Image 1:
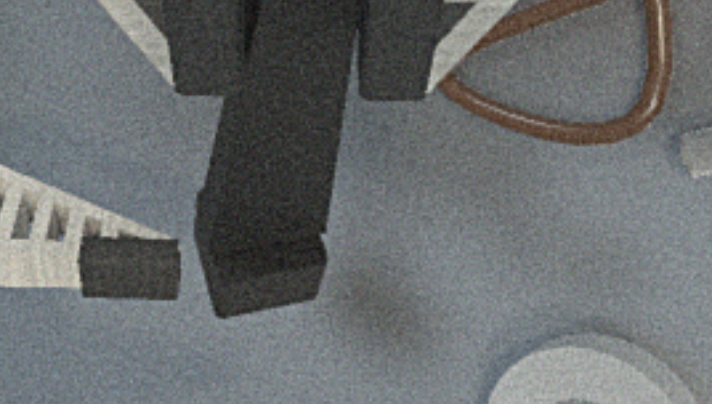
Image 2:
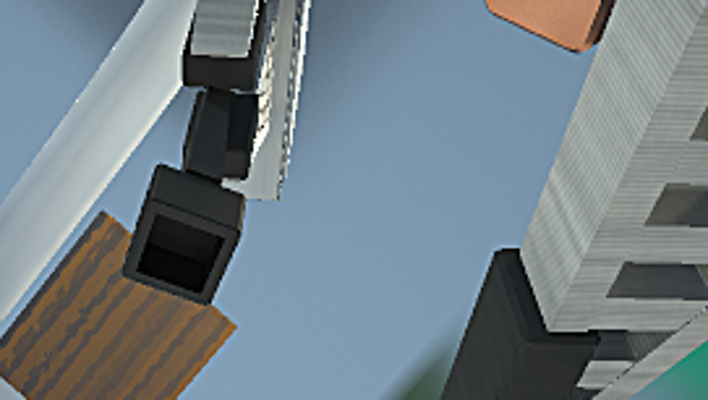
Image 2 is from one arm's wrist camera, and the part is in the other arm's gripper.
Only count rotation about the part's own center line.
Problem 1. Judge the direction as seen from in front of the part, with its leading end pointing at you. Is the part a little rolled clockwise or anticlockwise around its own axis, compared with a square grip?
Clockwise

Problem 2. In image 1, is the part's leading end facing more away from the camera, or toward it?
Away

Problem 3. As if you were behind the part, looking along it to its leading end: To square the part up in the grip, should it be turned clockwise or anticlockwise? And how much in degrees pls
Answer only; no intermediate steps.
Clockwise, 18°

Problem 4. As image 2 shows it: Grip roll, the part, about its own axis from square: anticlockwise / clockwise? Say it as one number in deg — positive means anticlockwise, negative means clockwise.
-18

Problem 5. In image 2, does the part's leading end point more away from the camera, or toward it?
Toward
